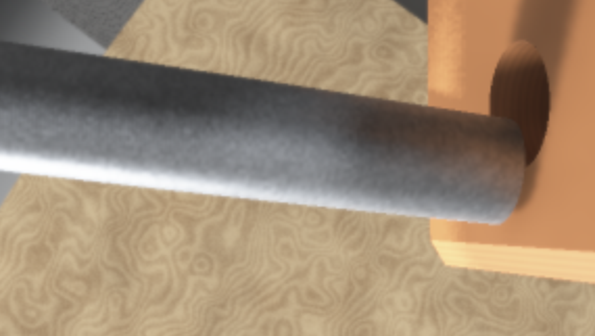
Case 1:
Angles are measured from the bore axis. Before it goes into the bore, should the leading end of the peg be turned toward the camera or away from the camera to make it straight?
away
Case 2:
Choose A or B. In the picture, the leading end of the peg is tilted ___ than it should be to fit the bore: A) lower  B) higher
A
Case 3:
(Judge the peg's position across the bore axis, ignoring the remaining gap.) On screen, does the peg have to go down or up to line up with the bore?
Up
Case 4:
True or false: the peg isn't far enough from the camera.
False
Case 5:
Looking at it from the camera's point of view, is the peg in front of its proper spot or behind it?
behind
